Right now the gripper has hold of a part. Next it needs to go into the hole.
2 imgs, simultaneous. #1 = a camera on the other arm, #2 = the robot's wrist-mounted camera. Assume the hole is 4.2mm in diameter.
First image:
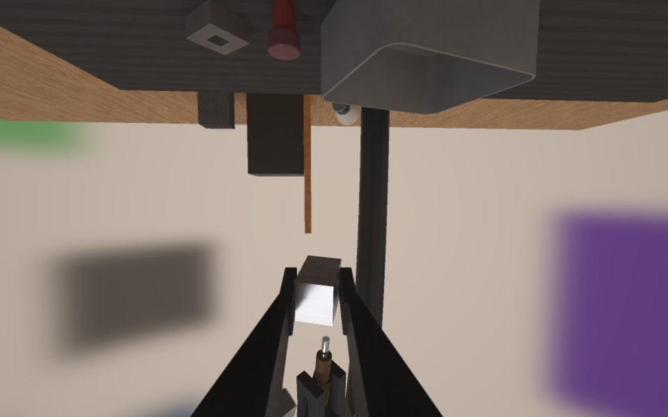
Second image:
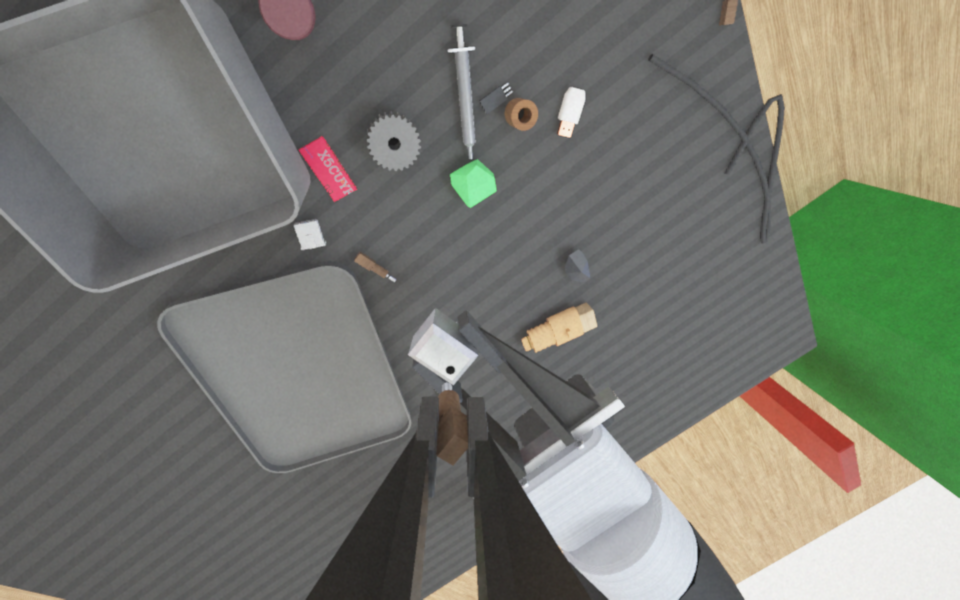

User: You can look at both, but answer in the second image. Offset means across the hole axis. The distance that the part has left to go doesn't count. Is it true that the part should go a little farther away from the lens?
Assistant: No

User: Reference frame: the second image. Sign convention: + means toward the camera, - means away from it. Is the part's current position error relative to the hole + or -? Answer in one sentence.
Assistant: The error is -.

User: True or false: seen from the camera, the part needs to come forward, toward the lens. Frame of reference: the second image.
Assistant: True

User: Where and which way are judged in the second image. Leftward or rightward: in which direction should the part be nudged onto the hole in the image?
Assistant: Rightward

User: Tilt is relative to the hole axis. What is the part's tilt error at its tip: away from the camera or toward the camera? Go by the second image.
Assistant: The tip is off by 2° away from the camera.

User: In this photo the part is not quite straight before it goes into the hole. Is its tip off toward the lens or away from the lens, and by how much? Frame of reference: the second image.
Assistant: Away from the lens, 2°

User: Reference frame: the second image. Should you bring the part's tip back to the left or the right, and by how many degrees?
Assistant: The right, 4°

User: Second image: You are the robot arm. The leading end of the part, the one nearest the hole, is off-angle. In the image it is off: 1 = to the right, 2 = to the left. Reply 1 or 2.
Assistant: 2
